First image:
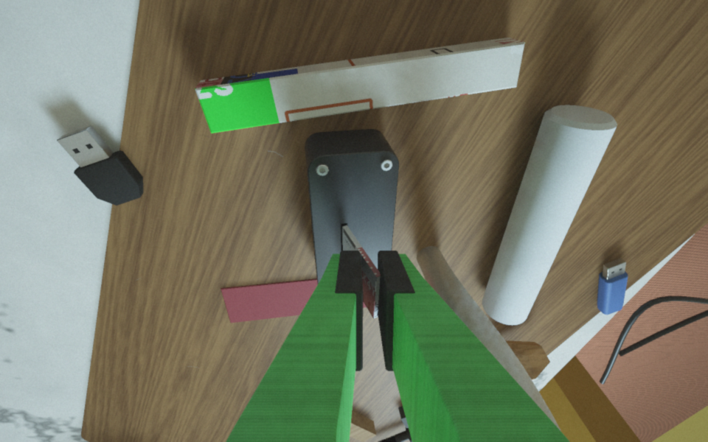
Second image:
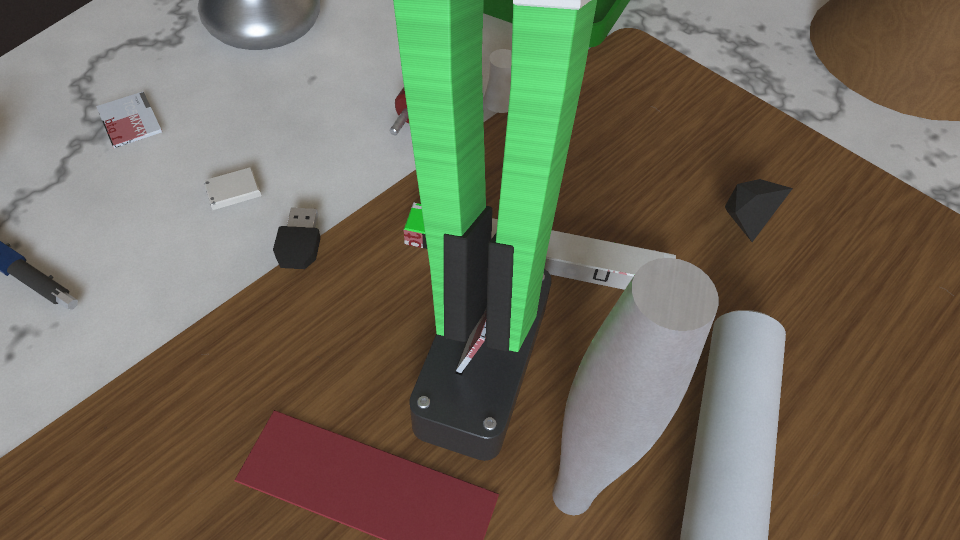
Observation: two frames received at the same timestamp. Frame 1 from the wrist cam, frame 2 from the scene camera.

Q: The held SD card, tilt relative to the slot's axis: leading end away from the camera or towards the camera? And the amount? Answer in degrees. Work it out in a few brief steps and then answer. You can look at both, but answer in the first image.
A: Leading end at (344, 246)
30 mm back along its center line: (374, 294)
If it were straight, that would be at (356, 297)
The difference has a component of 3.0 px away from the camera
At about 1.74 px/mm, that's 3.0 / 1.74 = 1.7 mm
Its tail end leans asin(1.7 / 30) = 3° that way, so its leading end points towards the camera
Final answer: Towards, 3°

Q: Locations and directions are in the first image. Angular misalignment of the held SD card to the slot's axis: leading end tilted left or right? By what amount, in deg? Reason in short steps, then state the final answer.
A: Leading end at (344, 246)
30 mm back along its center line: (374, 294)
If it were straight, that would be at (356, 297)
The difference has a component of 19.1 px right
At about 2.63 px/mm, that's 19.1 / 2.63 = 7.3 mm
Its tail end leans asin(7.3 / 30) = 14° that way, so its leading end points left
Final answer: Left, 14°

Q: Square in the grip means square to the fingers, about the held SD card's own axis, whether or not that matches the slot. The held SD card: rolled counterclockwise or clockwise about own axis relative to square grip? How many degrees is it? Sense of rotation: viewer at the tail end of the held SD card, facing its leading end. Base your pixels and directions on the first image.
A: Clockwise, 1°

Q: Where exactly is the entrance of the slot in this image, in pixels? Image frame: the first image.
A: (344, 245)

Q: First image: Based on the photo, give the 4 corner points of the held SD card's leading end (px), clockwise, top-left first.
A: (342, 226), (346, 225), (346, 265), (342, 266)

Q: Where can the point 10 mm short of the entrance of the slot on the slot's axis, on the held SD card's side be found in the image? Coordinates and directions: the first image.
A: (347, 260)

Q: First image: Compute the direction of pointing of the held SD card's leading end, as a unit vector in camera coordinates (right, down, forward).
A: [-0.41, -0.55, 0.73]

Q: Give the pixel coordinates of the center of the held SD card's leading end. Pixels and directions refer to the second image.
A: (468, 344)

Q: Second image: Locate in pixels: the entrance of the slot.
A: (468, 345)

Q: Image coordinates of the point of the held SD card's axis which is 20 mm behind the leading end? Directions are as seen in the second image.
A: (483, 323)

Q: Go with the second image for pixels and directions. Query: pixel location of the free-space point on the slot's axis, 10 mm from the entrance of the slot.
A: (469, 332)

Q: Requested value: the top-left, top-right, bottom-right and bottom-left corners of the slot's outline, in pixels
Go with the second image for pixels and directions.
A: (475, 318), (481, 320), (461, 374), (455, 372)

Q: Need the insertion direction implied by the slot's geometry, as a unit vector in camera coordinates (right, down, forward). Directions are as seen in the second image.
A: [-0.04, 0.56, 0.83]

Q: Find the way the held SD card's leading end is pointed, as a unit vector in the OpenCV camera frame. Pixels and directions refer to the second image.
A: [-0.27, 0.46, 0.85]

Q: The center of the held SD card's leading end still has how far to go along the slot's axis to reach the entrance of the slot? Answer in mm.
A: 0.8 mm

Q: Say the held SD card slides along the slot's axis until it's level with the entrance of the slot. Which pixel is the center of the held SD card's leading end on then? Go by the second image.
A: (468, 345)

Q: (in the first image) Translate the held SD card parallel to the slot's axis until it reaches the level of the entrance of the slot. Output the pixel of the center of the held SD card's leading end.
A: (344, 245)
